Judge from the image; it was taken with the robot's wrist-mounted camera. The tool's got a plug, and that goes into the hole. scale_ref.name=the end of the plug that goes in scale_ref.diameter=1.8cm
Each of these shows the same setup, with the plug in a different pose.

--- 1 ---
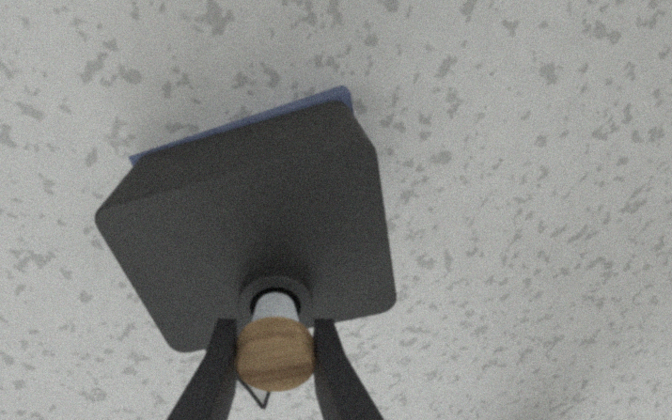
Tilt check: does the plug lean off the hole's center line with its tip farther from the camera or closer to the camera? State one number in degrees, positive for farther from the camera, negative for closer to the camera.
0
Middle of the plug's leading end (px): (275, 307)

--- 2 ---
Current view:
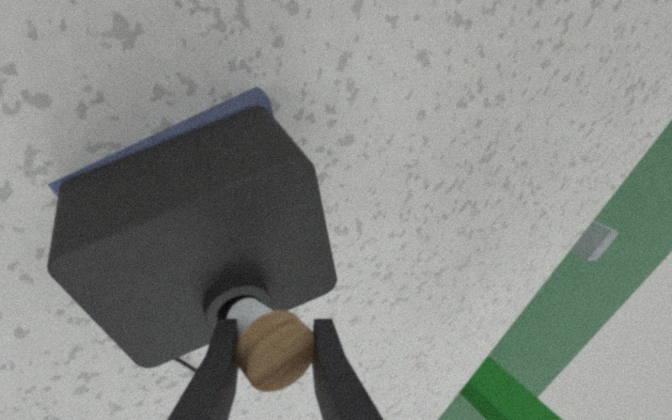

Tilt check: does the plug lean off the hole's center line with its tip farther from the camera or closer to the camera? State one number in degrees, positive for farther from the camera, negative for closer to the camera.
10
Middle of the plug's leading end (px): (244, 315)

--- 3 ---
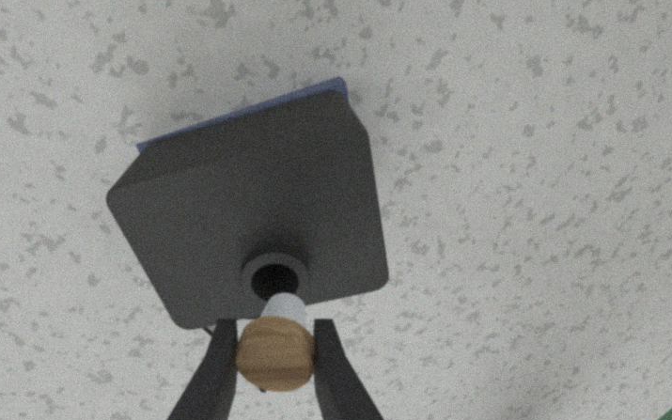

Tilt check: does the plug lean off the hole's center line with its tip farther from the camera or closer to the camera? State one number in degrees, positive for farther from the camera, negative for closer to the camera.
0
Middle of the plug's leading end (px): (286, 308)

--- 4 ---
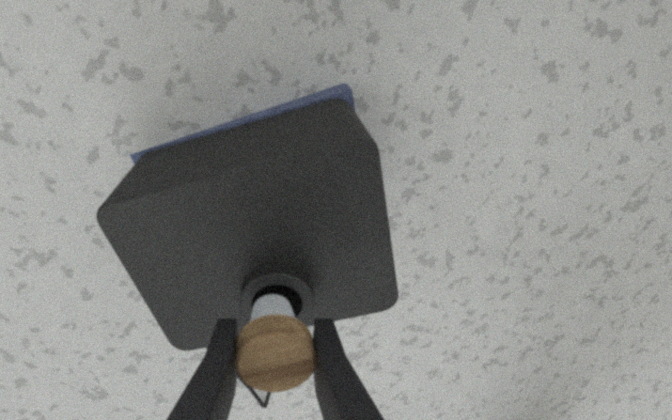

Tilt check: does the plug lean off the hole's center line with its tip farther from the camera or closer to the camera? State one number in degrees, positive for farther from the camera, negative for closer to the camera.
4
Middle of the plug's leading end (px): (271, 309)

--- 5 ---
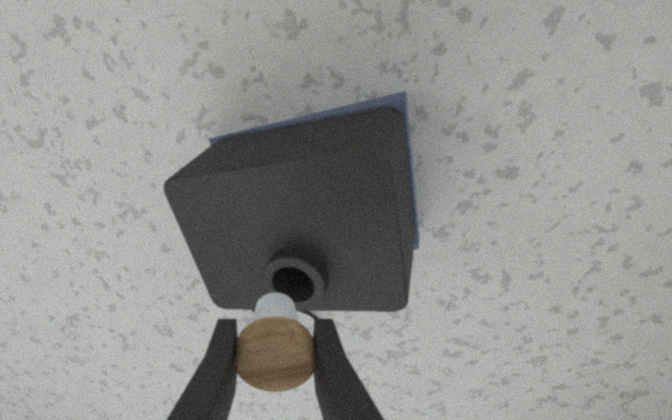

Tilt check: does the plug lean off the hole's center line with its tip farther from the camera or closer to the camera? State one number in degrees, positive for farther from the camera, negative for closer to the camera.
9
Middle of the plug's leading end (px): (275, 307)

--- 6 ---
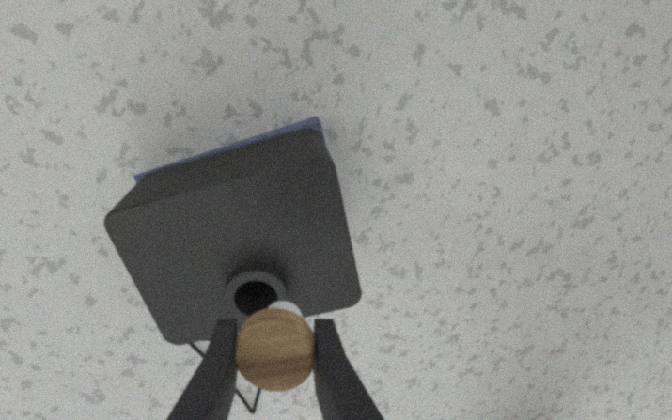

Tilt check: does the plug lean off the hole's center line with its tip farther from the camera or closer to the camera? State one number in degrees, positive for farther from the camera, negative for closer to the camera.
12
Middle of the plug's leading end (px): (283, 318)

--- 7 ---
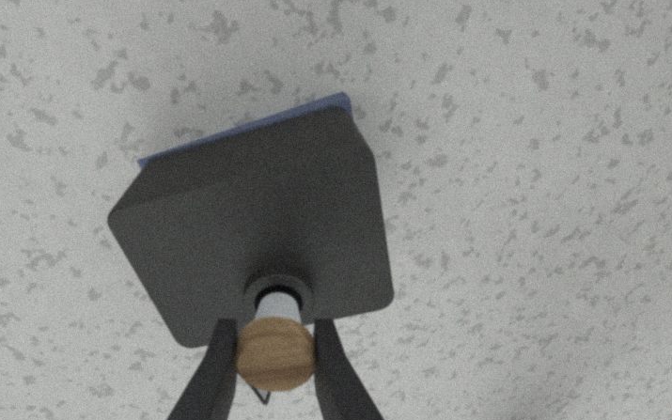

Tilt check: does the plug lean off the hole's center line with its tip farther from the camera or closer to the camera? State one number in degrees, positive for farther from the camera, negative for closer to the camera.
0
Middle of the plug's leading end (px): (278, 307)

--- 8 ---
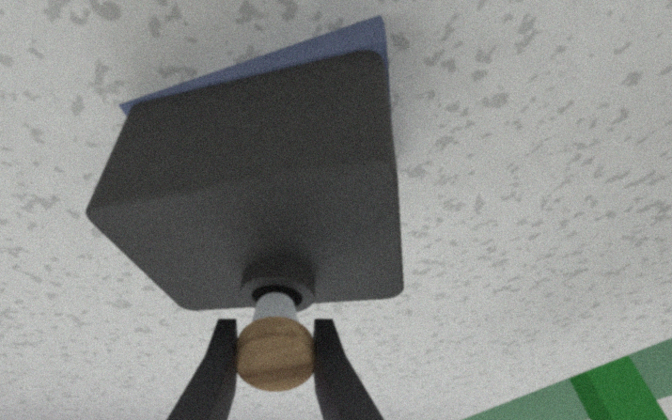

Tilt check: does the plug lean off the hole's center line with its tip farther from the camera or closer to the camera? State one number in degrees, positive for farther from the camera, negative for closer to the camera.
23
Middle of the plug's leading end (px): (275, 307)
